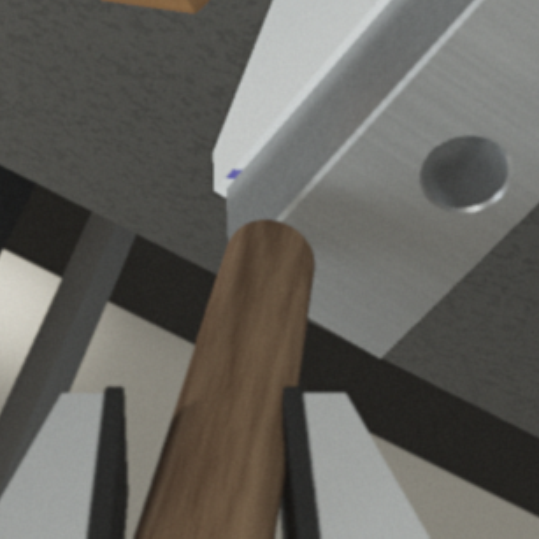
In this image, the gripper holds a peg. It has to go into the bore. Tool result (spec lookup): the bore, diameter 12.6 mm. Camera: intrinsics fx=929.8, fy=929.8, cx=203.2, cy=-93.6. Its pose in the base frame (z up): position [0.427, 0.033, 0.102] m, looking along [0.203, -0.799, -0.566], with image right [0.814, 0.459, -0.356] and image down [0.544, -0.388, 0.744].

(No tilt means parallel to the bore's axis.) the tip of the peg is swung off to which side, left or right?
right

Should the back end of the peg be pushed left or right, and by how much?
Right, 9°

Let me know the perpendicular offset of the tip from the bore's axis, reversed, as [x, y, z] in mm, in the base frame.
[20.1, 17.1, -13.3]

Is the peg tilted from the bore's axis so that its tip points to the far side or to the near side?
Far side

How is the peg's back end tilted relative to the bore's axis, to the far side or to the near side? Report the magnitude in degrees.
Near side, 12°

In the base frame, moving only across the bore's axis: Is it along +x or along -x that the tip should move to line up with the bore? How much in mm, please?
+x, 20.1 mm
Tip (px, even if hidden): (271, 254)
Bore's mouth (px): (466, 174)
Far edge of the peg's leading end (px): (278, 285)
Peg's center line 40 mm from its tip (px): (218, 481)
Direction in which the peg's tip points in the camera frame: [0.20, -0.19, 0.96]
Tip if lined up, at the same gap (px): (485, 219)
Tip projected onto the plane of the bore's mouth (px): (266, 208)
